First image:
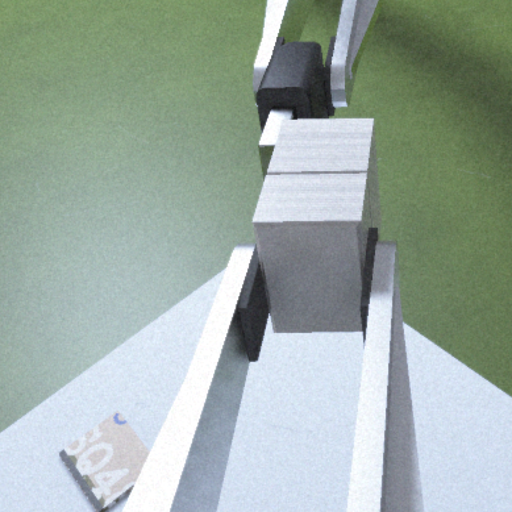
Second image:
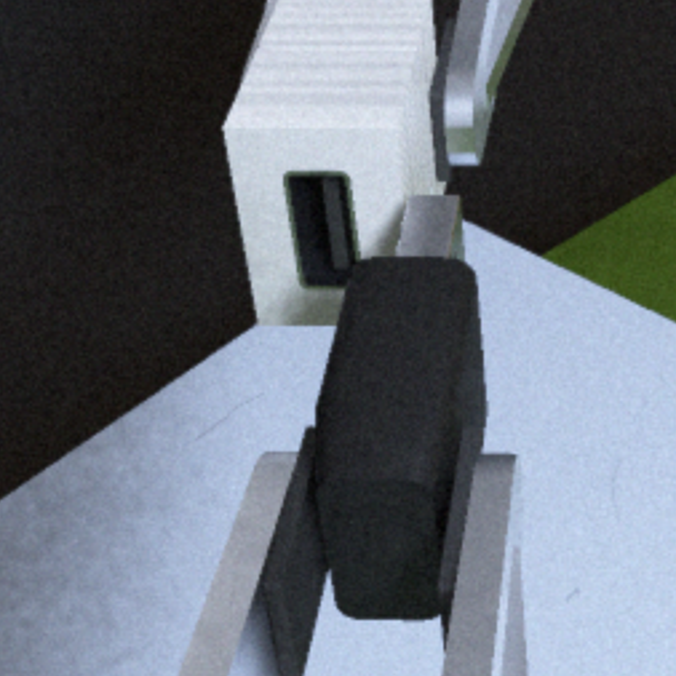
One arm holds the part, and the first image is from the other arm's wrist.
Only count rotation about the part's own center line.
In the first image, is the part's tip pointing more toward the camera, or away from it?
toward
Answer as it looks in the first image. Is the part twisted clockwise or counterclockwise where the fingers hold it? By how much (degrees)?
0°
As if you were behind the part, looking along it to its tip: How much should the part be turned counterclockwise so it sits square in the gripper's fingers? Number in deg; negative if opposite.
0
